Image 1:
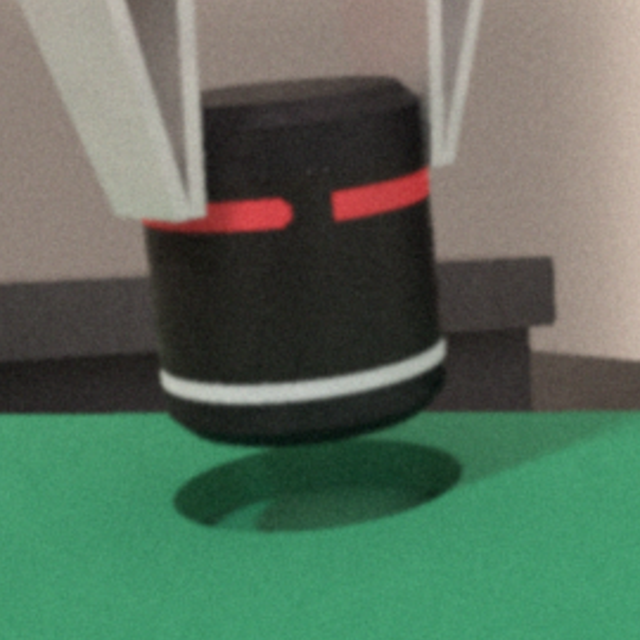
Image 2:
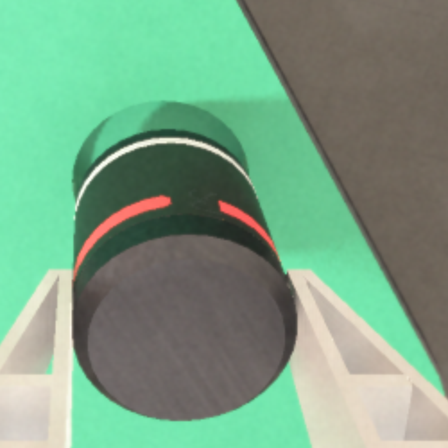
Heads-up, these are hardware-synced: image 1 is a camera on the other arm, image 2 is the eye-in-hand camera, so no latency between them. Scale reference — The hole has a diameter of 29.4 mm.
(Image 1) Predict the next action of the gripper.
It's lined up and straight, so guide it straight in.
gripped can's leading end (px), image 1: (309, 412)
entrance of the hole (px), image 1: (318, 482)
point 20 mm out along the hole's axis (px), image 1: (298, 290)
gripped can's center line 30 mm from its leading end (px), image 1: (277, 115)
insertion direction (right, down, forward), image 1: [0.08, 0.98, 0.20]
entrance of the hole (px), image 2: (160, 181)
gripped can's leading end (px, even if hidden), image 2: (164, 203)
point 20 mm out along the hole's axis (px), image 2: (171, 251)
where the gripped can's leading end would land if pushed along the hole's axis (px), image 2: (160, 180)
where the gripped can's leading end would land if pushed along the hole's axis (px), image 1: (317, 482)
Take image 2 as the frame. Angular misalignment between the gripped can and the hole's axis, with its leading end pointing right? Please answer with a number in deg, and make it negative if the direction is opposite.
0
